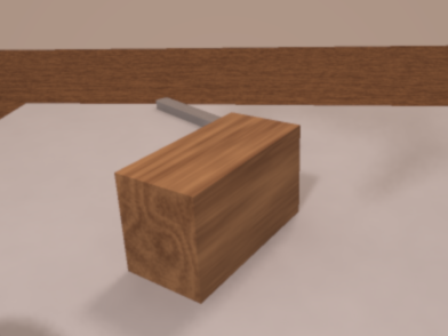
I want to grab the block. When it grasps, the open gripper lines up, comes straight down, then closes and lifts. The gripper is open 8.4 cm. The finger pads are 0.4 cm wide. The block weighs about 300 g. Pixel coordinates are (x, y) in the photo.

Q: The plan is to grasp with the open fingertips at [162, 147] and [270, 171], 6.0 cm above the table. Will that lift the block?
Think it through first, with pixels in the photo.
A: Way in: clear.
The fingers overlap it by 0.9 cm from their tips.
Width at the pads: 5.8 cm
Once gripped, the pads press on it head-on.
Weight: about 300 g
Center of mass: [218, 194], 0.2 cm horizontally from the middle of where it's gripped
The pads can hold that.
Answer: Yes
